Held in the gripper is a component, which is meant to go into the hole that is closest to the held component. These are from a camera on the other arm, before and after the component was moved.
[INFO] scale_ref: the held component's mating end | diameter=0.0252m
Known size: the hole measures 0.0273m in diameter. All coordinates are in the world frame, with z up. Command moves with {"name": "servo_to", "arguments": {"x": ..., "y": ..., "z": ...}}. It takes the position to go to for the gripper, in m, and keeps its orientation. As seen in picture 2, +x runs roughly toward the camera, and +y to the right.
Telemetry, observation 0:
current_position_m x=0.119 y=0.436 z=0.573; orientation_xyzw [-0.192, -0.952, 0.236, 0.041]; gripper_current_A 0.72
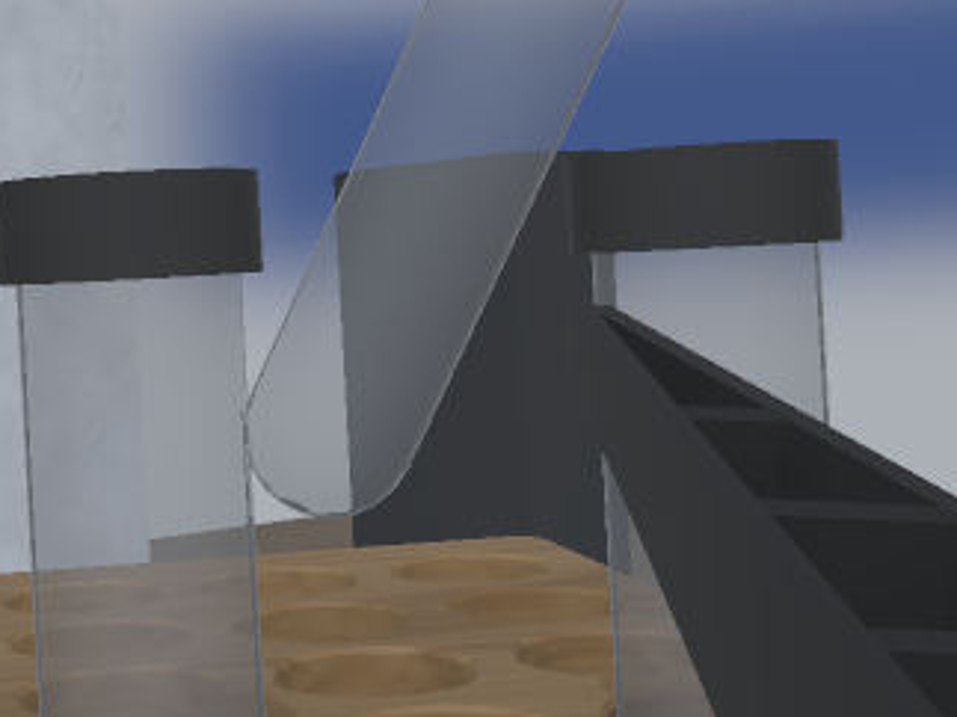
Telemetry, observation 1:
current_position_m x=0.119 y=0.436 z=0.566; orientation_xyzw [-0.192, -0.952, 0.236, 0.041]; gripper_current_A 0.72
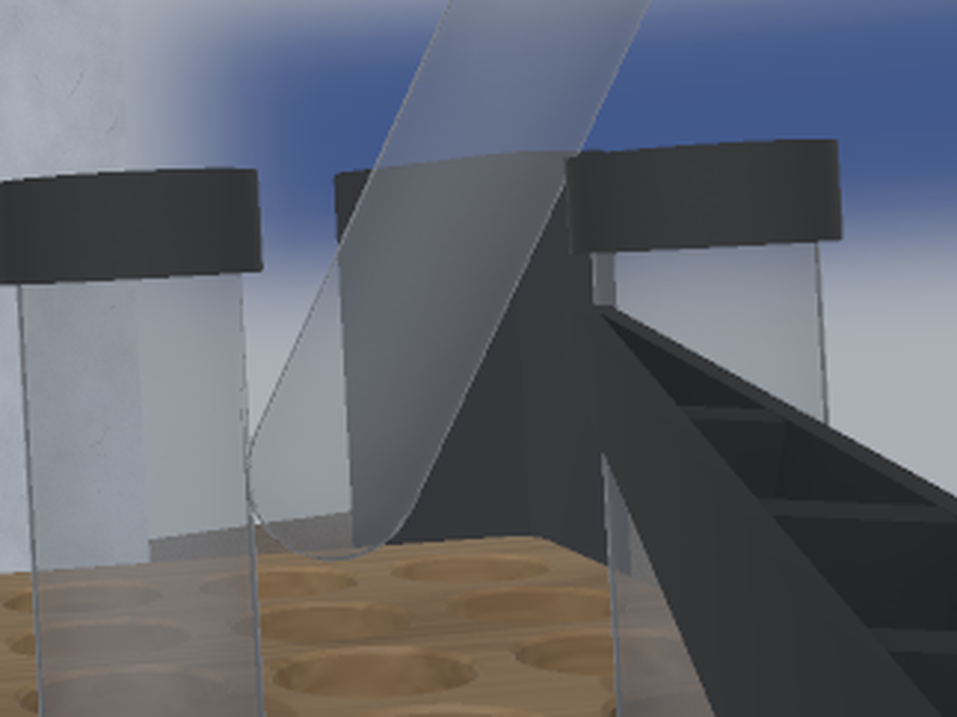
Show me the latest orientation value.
[-0.192, -0.952, 0.236, 0.041]
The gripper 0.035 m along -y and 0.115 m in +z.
{"name": "servo_to", "arguments": {"x": 0.119, "y": 0.401, "z": 0.681}}
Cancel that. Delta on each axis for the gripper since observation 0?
x=0.000 y=0.000 z=-0.007
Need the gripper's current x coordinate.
0.119 m
